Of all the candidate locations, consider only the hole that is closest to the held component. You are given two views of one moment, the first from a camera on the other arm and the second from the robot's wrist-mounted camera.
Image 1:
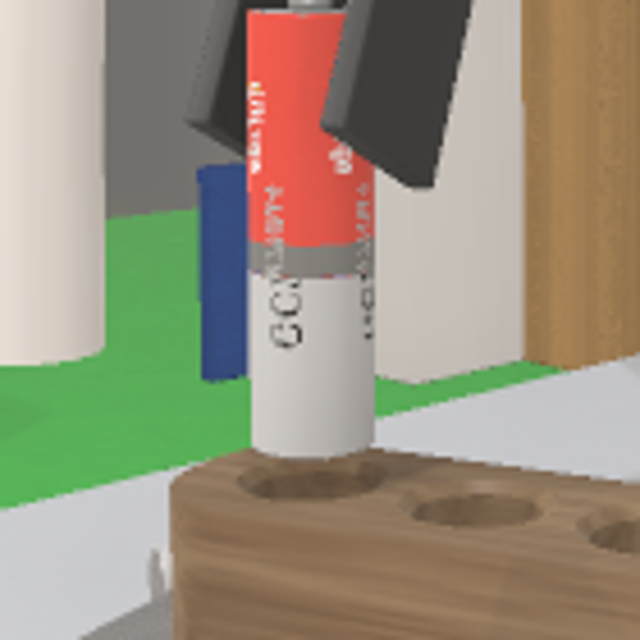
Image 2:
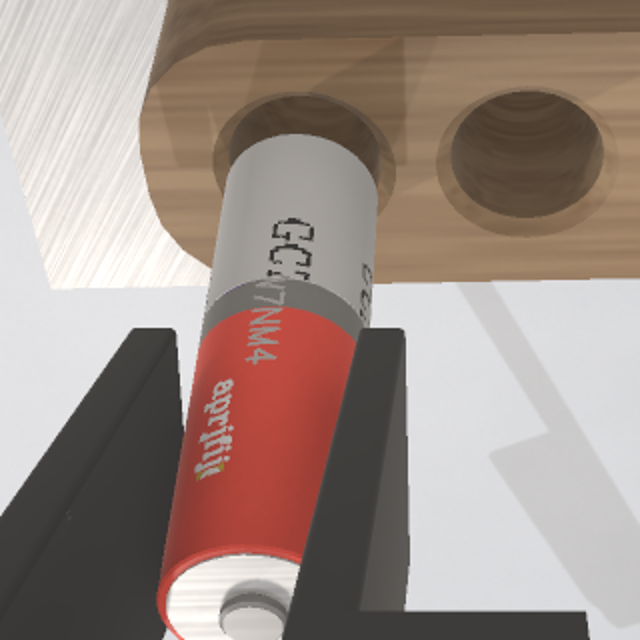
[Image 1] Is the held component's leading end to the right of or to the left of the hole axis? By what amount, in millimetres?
0 mm
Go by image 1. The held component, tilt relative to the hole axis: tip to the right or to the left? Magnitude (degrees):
0°
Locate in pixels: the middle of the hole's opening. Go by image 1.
[313, 478]
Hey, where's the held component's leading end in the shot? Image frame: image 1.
[313, 443]
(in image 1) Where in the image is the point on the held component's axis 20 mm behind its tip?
[312, 272]
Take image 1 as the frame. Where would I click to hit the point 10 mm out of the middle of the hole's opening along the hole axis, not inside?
[312, 393]
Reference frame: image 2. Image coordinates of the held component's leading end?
[302, 195]
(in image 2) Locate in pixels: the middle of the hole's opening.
[304, 169]
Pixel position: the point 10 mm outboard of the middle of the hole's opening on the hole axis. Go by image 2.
[296, 235]
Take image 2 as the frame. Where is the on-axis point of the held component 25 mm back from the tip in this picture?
[281, 377]
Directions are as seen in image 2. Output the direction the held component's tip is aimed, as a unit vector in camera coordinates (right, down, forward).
[-0.01, -0.73, 0.68]
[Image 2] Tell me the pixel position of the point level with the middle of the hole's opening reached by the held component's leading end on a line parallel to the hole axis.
[305, 169]
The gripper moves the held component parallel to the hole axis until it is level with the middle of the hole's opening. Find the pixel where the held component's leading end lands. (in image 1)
[314, 478]
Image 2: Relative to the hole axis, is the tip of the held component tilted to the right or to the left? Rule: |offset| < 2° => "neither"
neither
